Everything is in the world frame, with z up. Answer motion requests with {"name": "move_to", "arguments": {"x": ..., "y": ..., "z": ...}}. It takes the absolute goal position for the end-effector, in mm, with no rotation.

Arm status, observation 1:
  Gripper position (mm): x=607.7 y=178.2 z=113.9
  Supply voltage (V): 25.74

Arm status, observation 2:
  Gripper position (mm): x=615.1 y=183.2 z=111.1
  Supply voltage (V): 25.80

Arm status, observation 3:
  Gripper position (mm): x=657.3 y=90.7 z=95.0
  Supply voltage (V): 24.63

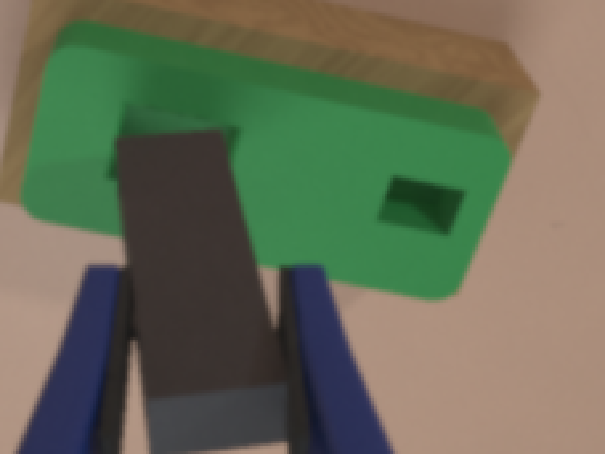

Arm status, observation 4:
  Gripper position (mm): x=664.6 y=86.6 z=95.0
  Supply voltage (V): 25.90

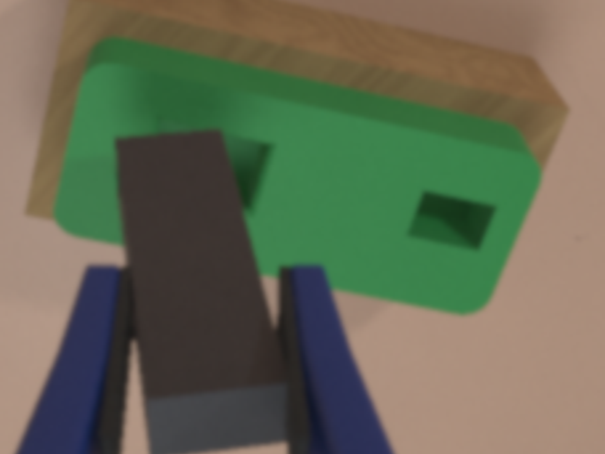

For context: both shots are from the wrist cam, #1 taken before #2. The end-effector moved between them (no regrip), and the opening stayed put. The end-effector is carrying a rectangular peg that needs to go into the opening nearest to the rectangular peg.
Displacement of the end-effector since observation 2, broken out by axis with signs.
x=49.5 y=-96.6 z=-16.1
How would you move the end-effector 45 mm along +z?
{"name": "move_to", "arguments": {"x": 664.6, "y": 86.6, "z": 140.0}}
